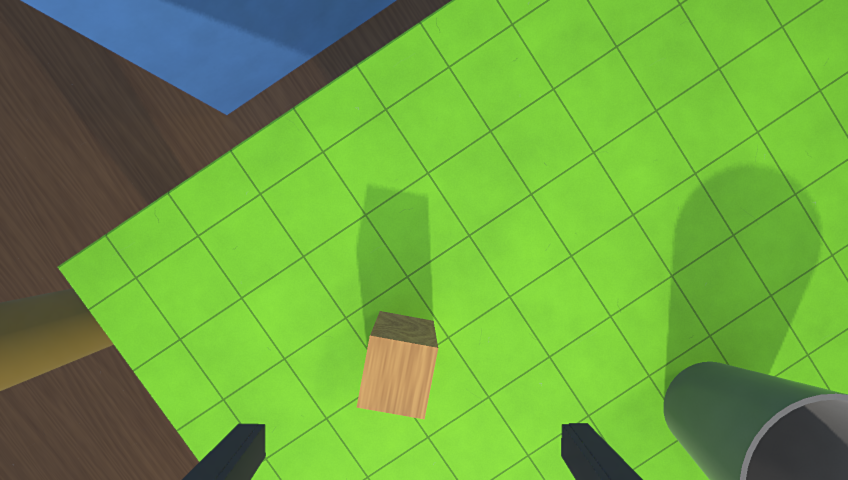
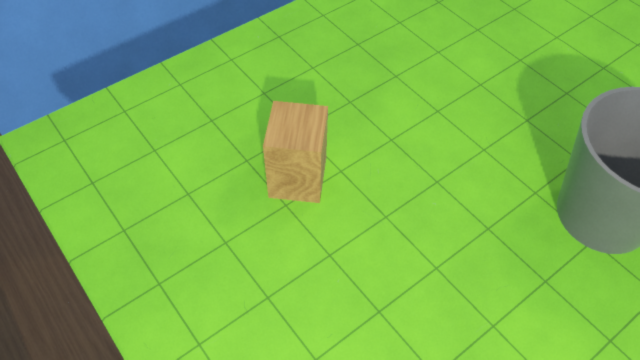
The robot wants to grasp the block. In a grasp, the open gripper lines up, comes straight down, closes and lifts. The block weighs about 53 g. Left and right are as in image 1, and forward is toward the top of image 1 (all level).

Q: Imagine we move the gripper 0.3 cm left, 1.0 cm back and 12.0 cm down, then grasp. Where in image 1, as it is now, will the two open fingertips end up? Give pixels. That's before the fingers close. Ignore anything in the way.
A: (335, 347) and (484, 348)

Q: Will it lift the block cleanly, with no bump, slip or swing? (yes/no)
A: yes
